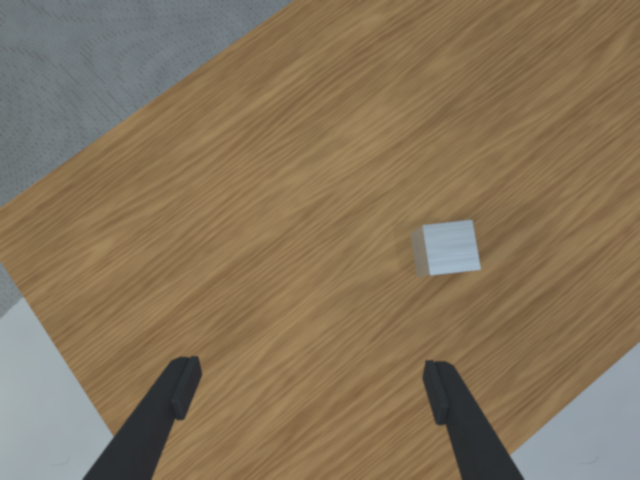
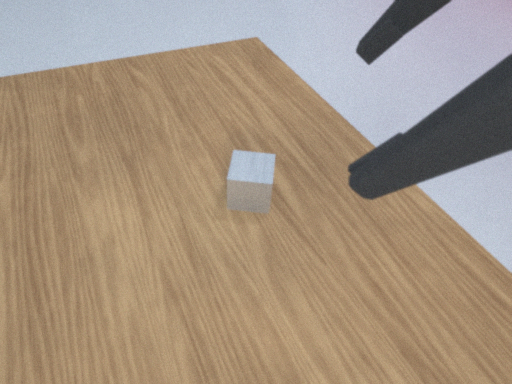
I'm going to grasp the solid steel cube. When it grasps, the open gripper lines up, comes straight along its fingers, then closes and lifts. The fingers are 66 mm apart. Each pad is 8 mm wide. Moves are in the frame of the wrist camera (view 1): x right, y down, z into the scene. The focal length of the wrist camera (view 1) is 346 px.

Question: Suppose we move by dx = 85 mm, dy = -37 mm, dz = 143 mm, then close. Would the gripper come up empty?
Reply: No.

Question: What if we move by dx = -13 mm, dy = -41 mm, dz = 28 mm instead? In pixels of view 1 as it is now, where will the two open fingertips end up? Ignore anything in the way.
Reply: (192, 230) and (366, 232)

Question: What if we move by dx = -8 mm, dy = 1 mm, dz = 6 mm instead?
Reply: (181, 361) and (391, 364)
